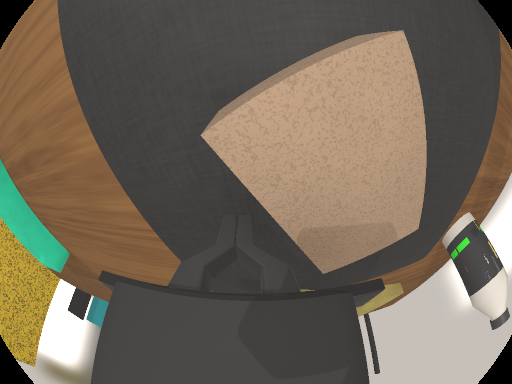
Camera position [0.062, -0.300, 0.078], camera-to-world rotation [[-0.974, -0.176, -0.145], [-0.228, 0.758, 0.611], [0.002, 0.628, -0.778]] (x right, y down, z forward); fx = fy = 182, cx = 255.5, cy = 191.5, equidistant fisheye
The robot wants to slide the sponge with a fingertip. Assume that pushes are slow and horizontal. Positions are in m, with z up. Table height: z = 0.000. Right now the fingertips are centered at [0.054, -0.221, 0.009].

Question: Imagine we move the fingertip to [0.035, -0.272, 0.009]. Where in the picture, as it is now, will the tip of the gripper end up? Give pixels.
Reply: [302, 150]

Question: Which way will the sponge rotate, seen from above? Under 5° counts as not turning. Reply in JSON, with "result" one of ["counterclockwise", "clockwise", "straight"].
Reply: {"result": "clockwise"}

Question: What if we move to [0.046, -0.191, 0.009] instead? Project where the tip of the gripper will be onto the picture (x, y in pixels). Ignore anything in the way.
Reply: [243, 253]

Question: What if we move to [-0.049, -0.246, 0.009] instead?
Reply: [393, 216]
